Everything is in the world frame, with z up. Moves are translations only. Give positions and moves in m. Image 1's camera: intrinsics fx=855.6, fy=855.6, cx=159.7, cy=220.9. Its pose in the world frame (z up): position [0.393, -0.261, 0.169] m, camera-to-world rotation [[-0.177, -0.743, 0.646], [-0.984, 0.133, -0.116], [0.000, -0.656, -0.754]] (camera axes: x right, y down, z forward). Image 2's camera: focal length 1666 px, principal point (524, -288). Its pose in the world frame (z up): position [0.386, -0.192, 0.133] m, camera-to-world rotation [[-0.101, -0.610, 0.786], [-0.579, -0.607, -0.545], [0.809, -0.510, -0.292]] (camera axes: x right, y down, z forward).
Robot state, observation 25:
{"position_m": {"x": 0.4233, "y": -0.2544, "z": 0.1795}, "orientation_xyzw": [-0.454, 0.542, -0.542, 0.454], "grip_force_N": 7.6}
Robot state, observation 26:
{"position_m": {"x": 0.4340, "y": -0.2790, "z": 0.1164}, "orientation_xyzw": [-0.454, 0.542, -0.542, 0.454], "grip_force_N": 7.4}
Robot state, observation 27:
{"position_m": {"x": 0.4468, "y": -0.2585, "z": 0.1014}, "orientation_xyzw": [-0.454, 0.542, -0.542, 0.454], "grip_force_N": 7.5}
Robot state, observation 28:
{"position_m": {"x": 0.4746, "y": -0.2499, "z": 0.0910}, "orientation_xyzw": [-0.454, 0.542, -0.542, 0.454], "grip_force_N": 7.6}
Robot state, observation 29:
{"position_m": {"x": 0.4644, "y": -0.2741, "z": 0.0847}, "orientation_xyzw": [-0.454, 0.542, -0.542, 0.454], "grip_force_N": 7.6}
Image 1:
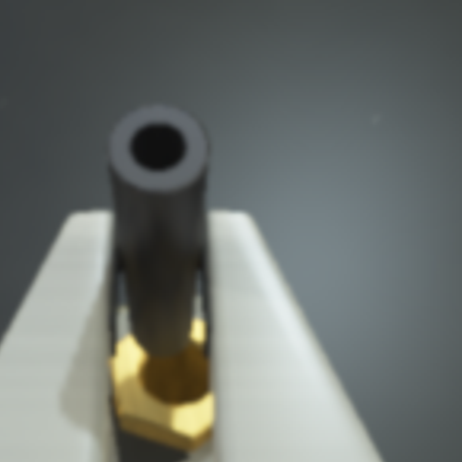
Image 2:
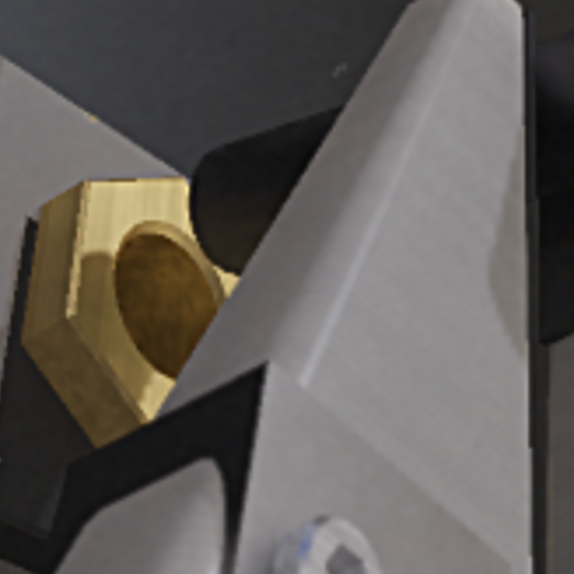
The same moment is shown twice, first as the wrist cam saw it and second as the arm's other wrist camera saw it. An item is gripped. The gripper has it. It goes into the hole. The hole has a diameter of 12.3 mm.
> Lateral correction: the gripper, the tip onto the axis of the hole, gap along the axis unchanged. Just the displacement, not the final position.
{"x": -0.0034, "y": -0.0022, "z": 0.0000}
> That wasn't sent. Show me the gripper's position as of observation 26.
{"x": 0.4340, "y": -0.2790, "z": 0.1164}
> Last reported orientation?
[-0.454, 0.542, -0.542, 0.454]
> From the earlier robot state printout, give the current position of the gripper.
{"x": 0.4644, "y": -0.2741, "z": 0.0847}
